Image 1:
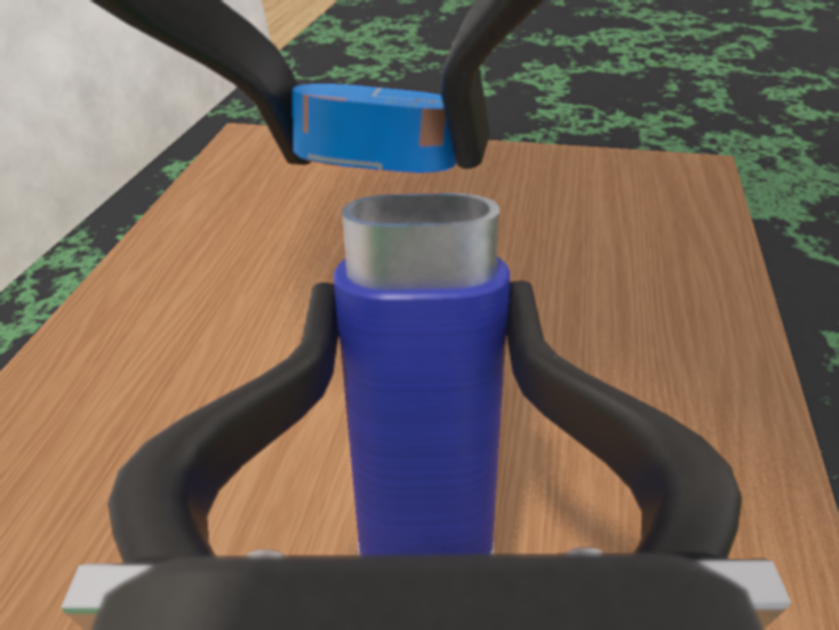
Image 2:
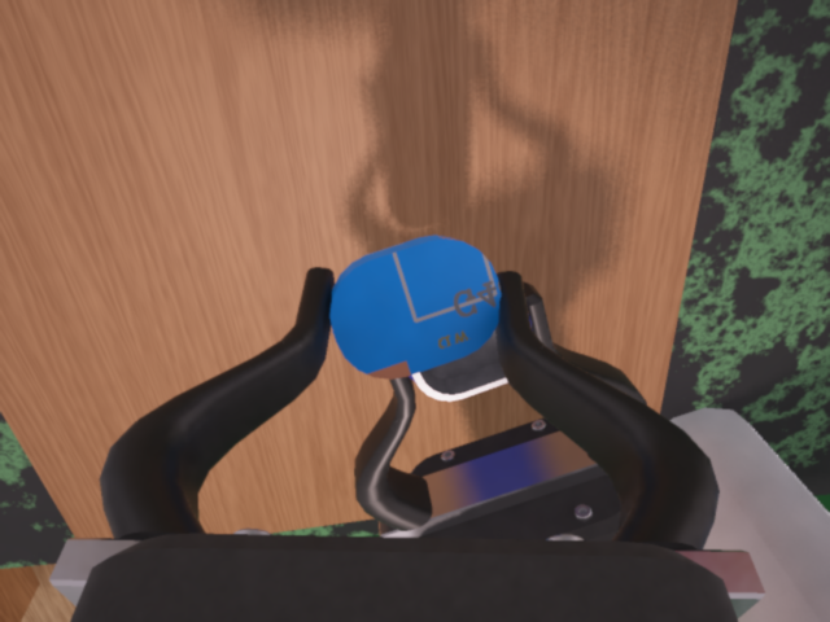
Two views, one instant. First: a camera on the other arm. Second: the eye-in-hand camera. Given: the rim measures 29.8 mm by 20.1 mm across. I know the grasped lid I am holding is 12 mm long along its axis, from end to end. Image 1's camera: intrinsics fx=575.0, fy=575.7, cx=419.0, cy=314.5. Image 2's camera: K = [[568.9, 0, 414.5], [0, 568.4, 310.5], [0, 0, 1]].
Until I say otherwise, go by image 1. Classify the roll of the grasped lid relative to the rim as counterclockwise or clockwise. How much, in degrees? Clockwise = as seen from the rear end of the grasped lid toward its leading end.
clockwise, 3°

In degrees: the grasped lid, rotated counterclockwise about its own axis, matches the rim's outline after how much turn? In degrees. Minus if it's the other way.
3

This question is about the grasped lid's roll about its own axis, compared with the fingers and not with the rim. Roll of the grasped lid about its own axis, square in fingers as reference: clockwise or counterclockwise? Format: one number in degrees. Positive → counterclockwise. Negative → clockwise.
18

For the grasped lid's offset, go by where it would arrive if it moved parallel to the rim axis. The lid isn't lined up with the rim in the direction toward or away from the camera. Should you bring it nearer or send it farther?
Nearer

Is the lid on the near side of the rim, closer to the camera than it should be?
No

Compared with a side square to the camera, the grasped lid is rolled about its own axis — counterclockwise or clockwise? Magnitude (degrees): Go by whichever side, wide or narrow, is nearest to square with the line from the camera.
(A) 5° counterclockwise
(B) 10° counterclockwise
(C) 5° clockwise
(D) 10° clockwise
C

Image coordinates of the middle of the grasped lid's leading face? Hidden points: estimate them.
x=376, y=155

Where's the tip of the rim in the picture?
x=420, y=208

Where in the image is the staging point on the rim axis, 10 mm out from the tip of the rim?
x=419, y=155

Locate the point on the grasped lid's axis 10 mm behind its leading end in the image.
x=378, y=106

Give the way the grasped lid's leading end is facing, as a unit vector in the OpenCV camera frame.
[-0.09, 0.88, 0.46]

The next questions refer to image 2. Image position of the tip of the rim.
x=471, y=352

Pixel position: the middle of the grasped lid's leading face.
x=409, y=299

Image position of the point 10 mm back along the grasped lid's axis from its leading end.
x=416, y=308

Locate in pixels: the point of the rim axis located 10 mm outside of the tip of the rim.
x=477, y=366

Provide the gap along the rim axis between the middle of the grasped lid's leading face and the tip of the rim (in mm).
6 mm

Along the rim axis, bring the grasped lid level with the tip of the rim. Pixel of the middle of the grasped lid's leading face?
x=408, y=294

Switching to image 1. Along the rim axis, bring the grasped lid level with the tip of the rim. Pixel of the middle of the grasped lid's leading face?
x=377, y=183

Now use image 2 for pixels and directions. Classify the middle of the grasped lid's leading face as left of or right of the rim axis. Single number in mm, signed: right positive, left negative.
-9

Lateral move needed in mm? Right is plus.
9 mm
